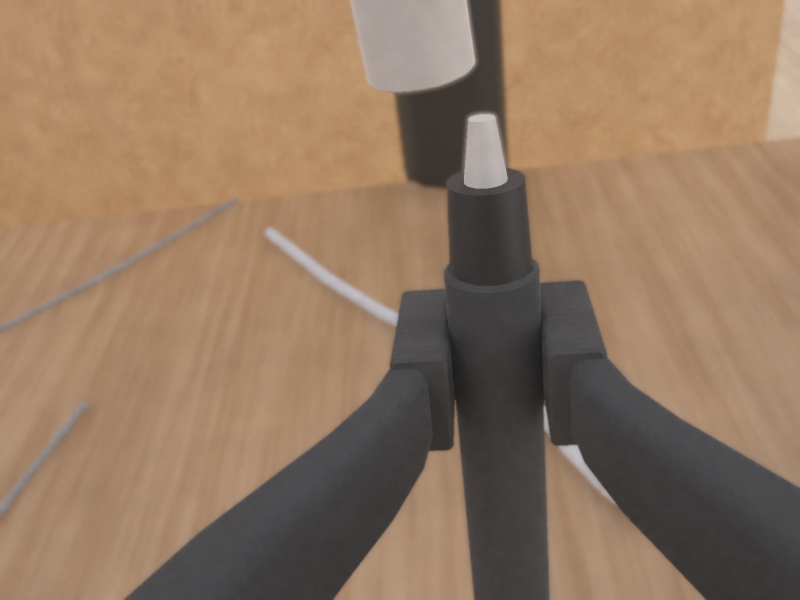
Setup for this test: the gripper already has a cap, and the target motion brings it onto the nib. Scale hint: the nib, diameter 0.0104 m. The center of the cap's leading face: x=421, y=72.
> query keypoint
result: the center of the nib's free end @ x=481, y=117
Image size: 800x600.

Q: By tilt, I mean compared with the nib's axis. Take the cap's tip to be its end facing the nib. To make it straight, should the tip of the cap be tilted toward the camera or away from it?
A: The tip should be tilted 4.6° toward the camera.
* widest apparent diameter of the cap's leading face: 109 px
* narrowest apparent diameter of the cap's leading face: 35 px
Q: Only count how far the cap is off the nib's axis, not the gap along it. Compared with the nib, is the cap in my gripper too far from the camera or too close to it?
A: It's too far from the camera.
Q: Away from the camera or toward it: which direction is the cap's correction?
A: Toward the camera.
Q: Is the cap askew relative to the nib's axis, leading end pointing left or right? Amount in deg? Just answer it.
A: right, 4.5°
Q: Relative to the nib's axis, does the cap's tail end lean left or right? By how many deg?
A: left, 4.5°
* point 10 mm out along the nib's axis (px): x=476, y=27
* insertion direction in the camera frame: [0.11, 0.87, 0.48]
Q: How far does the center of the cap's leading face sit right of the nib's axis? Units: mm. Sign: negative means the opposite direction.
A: -6.6
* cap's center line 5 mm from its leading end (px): x=414, y=31
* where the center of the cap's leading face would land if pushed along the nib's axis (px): x=424, y=107
